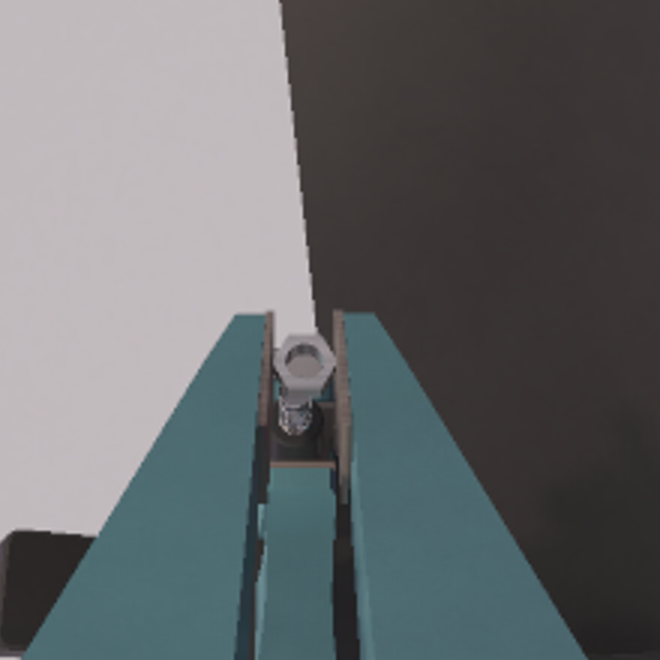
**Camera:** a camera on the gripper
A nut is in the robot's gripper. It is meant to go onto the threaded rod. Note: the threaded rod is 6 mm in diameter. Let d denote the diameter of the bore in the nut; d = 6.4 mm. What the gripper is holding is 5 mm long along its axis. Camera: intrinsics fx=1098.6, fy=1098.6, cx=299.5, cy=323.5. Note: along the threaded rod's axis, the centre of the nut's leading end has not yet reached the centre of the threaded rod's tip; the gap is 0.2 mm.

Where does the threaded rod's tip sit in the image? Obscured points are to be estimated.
[295, 391]
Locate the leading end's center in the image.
[304, 372]
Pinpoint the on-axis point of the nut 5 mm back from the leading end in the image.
[304, 361]
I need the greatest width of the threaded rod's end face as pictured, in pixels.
34 px
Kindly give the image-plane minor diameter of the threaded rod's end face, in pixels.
32 px
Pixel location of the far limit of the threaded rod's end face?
[296, 375]
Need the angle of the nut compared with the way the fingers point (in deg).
47 deg
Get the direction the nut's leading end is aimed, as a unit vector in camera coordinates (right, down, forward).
[0.00, 0.39, 0.92]
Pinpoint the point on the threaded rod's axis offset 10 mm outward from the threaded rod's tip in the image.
[296, 370]
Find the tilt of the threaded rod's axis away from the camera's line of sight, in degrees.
20 deg
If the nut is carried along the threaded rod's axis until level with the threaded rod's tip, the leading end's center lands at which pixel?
[304, 372]
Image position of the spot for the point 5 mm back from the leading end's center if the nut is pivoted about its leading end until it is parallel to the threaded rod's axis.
[304, 361]
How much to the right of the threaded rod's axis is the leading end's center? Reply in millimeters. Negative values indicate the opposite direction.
1.4
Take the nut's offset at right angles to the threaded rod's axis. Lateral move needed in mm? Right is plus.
-1.4 mm
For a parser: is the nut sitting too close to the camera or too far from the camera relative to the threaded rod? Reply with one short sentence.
It is too far from the camera.
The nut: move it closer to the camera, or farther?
Closer
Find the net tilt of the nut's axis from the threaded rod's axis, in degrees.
1 deg
